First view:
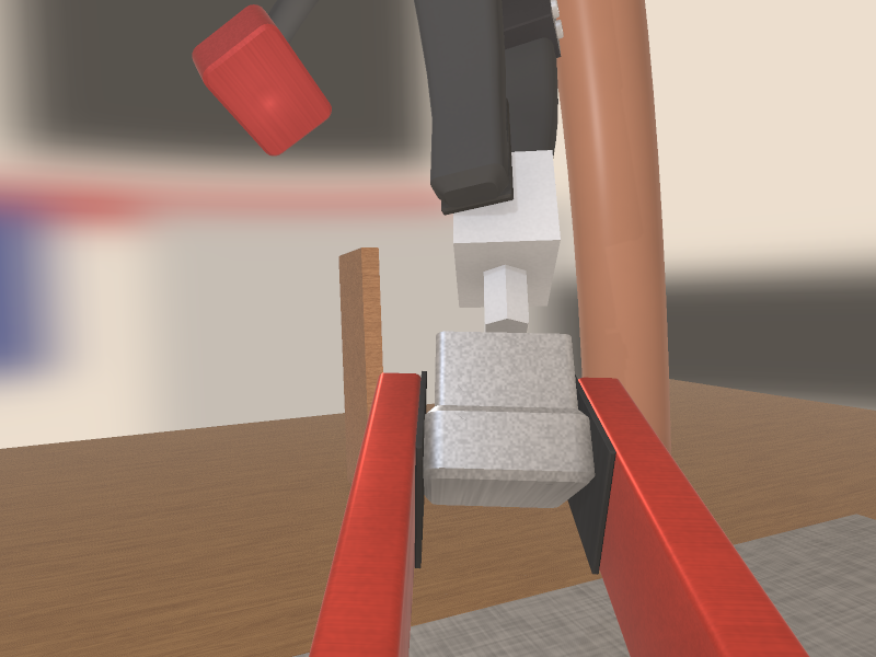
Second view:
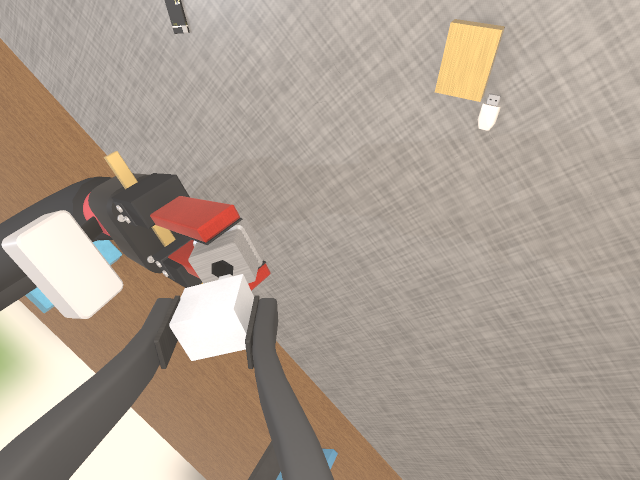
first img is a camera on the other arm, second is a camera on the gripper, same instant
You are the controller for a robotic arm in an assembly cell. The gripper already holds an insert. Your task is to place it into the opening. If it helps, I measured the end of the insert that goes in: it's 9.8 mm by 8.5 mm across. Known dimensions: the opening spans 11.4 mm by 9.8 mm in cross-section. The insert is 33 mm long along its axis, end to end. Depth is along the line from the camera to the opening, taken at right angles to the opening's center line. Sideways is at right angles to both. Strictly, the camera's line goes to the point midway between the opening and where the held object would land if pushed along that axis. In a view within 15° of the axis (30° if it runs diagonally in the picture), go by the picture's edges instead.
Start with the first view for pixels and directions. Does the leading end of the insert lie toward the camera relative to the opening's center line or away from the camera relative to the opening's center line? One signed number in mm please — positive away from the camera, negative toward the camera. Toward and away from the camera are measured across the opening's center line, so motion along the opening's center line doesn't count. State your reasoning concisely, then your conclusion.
The first view: tip at (506, 329), opening at (496, 360)
The second view: tip at (228, 282), opening at (222, 269)
Let g be the gap along the axis, d the offset away from the first view's camera, and s the offset to the right in the first view
s ≈ 2.0 mm
In the first view it looks 6.1 mm out along the axis: 0.92 g - 0.39 d = 6.1
In the second view it looks 4.3 mm across the axis (right is positive): 0.8 d + 0.59 s = 4.3
Solving: g = 8.3 mm, d = 3.9 mm
So: 3.9

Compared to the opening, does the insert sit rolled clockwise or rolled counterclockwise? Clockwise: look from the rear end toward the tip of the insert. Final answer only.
Clockwise

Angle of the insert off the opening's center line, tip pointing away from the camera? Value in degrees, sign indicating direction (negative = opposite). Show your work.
Tip at (506, 329)
30 mm back along its center line: (501, 206)
If it were straight, that would be at (501, 206)
The difference has a component of 0.0 px away from the camera
At about 2.86 px/mm, that's 0.0 / 2.86 = 0.0 mm
Its rear end leans asin(0.0 / 30) = 0° that way
So: 0
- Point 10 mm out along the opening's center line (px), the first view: (495, 312)
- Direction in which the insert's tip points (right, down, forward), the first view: [-0.03, 0.90, -0.44]
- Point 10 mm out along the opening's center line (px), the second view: (217, 283)
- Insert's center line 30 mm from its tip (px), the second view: (213, 329)
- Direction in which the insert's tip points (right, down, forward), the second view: [0.00, -0.51, 0.86]
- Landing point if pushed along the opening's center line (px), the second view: (231, 271)
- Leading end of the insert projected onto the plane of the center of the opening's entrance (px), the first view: (508, 368)
